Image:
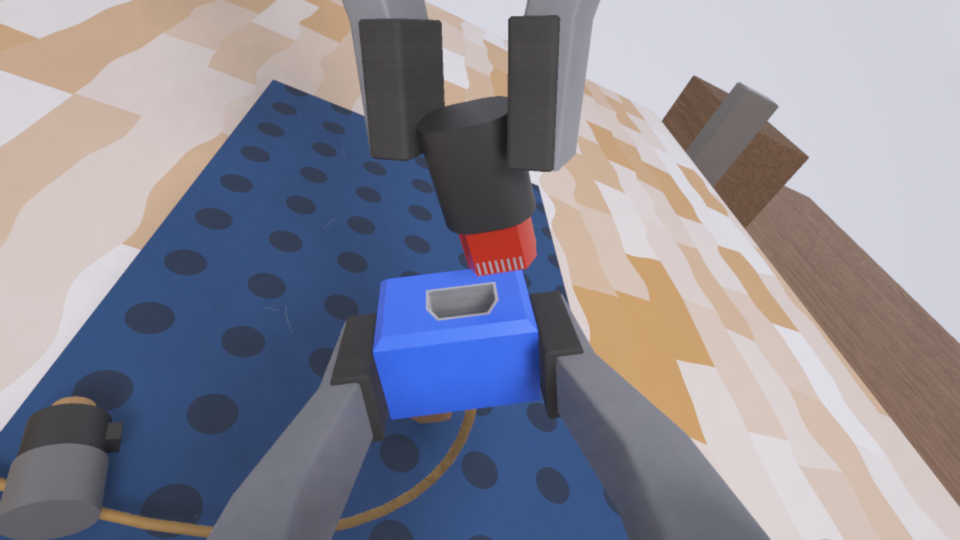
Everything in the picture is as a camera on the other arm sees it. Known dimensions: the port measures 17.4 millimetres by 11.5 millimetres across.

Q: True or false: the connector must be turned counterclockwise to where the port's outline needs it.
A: True
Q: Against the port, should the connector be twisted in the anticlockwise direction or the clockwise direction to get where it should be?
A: anticlockwise
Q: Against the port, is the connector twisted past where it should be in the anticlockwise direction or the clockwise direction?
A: clockwise
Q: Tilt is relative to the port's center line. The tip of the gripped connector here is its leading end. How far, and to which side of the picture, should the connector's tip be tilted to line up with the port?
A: 8° to the left
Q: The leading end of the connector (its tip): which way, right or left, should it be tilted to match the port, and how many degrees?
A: Left, 8°
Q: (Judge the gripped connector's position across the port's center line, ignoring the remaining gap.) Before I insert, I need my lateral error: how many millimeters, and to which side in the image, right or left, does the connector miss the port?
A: 11.4 mm, right
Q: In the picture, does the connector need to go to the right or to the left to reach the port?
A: It needs to go to the left.
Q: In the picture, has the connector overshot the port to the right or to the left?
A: It has overshot to the right.
